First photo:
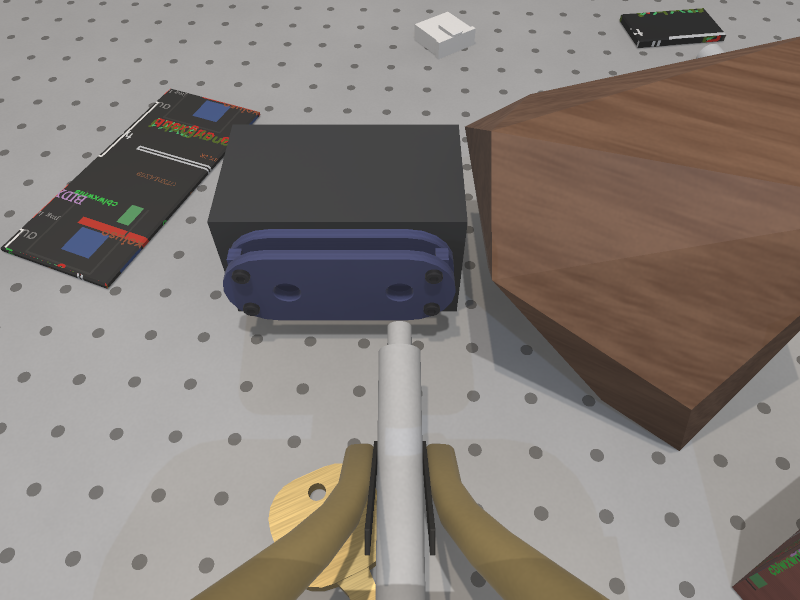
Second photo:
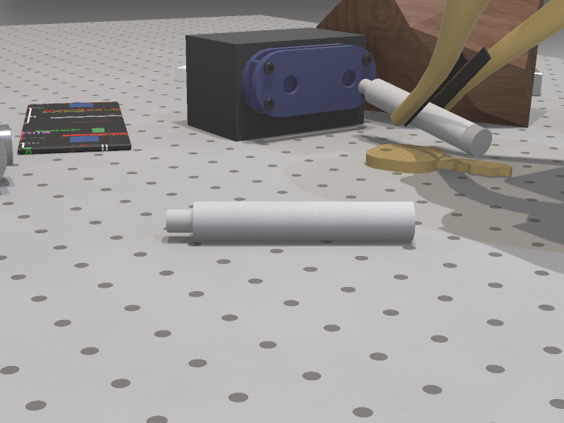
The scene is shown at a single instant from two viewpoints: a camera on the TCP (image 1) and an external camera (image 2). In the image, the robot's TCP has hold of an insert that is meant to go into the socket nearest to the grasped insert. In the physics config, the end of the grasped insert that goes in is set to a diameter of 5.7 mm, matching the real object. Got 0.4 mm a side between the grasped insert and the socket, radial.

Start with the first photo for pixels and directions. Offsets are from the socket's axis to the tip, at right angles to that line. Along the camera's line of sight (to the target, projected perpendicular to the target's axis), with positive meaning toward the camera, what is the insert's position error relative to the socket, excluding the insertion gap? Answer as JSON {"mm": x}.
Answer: {"mm": -1.6}
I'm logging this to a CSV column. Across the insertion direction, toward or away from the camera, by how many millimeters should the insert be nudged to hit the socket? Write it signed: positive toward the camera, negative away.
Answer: 1.6
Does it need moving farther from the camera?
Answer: No.
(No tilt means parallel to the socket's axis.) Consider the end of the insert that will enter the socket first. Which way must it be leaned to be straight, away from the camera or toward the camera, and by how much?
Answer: Away from the camera, 10°
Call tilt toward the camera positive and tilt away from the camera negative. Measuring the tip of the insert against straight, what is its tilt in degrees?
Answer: +10°
